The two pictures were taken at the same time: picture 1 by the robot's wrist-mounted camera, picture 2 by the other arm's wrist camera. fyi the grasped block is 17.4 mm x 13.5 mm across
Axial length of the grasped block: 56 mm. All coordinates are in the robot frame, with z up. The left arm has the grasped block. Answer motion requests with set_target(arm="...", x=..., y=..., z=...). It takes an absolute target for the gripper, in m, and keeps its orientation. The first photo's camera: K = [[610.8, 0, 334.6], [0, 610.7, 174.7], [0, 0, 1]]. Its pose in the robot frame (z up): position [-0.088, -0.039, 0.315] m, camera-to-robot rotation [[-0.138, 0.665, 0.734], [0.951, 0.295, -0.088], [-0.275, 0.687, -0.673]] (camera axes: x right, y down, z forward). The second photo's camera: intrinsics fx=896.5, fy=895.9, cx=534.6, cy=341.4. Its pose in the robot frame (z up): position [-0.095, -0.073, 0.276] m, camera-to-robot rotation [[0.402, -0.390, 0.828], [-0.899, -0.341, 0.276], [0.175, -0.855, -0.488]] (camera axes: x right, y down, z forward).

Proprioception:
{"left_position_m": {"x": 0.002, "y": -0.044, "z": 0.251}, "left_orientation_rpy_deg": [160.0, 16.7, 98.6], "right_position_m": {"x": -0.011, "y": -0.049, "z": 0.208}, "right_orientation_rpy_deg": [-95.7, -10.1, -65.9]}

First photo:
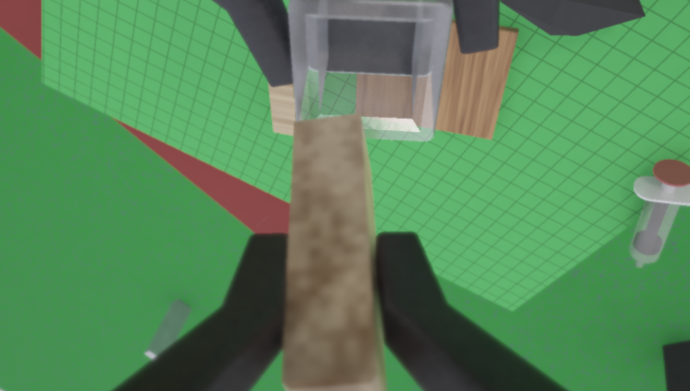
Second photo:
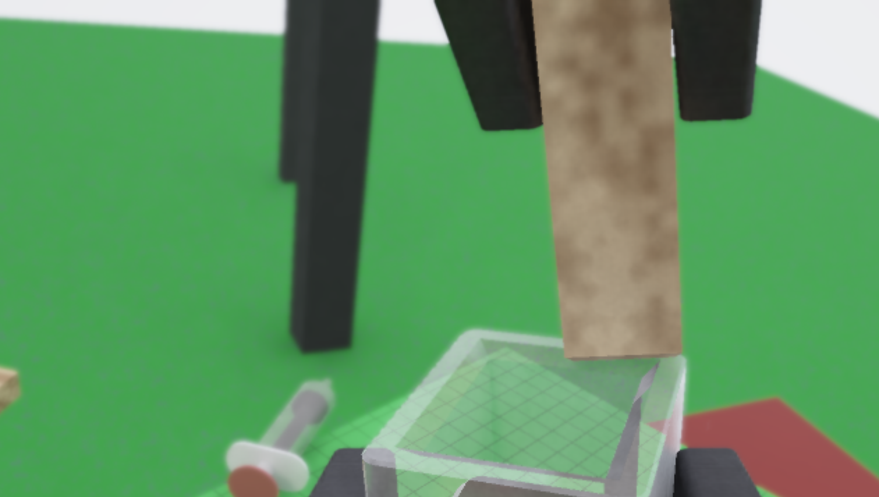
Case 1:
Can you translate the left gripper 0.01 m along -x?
set_target(arm="left", x=-0.008, y=-0.044, z=0.251)
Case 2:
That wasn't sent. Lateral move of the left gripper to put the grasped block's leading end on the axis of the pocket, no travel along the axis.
set_target(arm="left", x=-0.016, y=-0.040, z=0.250)
